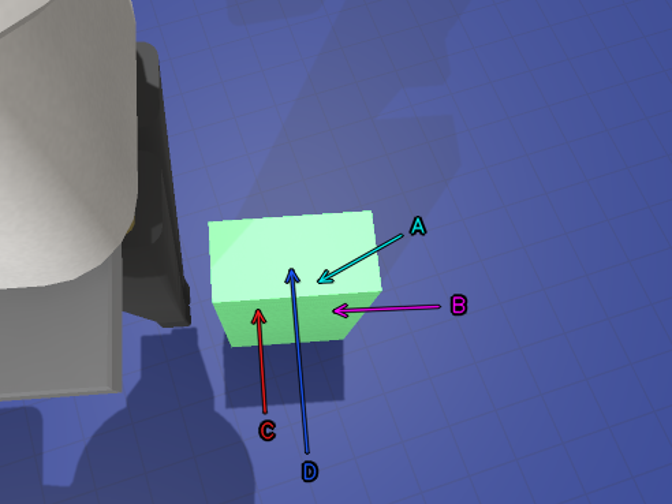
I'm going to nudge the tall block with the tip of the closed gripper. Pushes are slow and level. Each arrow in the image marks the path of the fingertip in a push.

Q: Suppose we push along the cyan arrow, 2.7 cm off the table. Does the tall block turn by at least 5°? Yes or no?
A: No
